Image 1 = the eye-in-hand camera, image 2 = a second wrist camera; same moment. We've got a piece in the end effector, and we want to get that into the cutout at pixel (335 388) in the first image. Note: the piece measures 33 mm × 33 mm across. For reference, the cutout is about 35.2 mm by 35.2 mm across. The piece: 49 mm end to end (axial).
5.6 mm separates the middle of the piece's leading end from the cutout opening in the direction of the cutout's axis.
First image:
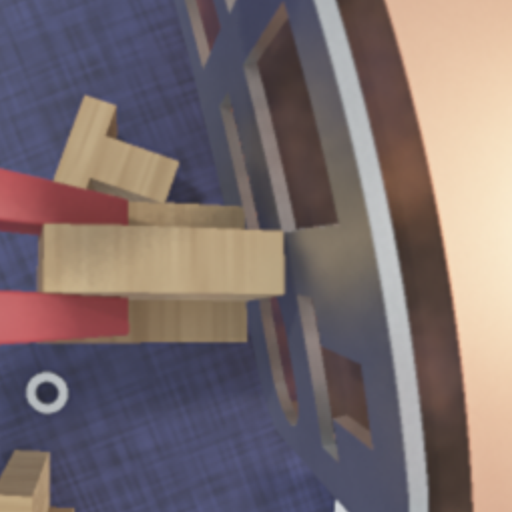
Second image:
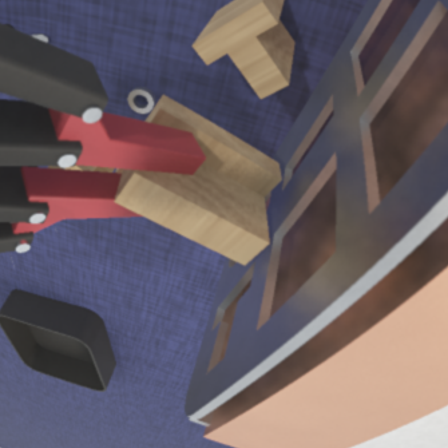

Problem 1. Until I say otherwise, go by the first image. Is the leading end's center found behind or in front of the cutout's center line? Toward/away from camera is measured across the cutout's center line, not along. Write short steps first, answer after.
The first image: leading end at (255, 270), cutout at (335, 388)
The second image: leading end at (254, 220), cutout at (226, 323)
Let g be the gap along the axis, d the offset away from the first image's camera, and s the offset downward in the first image
s ≈ -28.0 mm
In the first image it looks 11.3 mm out along the axis: 0.96 g + 0.27 d + 0.03 s = 11.3
In the second image it looks -37.5 mm across the axis (down is positive): -0.74 d + 0.67 s = -37.5
Solving: g = 5.5 mm, d = 25.3 mm
Final answer: behind

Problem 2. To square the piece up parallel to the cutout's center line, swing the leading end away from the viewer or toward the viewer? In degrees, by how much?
toward, 12 degrees

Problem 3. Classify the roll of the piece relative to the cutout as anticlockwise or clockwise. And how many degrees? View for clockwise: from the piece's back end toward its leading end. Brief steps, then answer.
Across its leading end, its midline runs from (253, 201) to (256, 341)
Matched to the cutout, that would run from (256, 200) to (253, 341)
So it's rolled about 6° anticlockwise
Final answer: anticlockwise, 6 degrees

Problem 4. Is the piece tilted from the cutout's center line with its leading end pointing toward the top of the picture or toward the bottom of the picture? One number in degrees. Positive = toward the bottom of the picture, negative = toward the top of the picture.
12

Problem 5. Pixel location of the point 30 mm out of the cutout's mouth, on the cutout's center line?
(186, 422)

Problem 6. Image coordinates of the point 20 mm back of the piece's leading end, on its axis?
(171, 268)

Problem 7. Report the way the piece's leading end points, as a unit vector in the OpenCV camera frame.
[0.99, 0.00, 0.16]

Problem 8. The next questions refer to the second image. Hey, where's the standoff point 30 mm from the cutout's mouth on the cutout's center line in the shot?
(148, 290)

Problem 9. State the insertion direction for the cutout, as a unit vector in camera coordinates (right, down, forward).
[0.91, 0.41, 0.04]

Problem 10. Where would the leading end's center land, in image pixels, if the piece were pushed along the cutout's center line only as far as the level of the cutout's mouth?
(267, 227)

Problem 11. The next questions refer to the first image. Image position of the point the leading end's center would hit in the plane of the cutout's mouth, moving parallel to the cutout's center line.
(278, 265)
